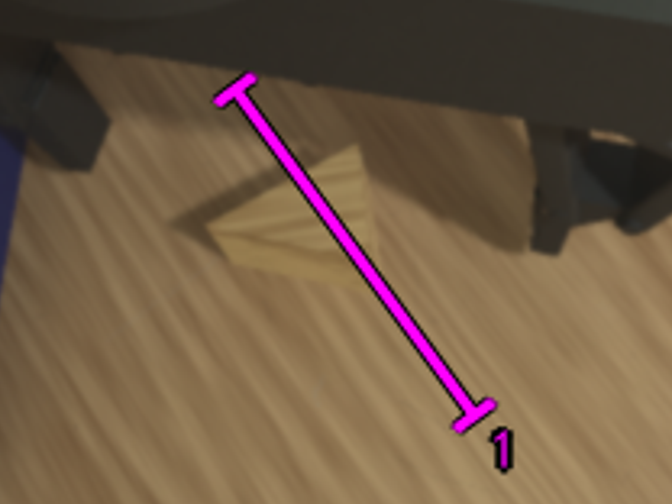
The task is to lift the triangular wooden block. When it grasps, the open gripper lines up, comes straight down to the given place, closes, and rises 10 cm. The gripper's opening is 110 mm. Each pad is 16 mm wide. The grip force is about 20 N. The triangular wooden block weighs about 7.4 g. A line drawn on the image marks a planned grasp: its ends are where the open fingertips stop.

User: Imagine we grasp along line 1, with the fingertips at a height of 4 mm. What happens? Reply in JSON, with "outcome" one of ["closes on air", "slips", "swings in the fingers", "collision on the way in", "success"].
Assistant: {"outcome": "success"}
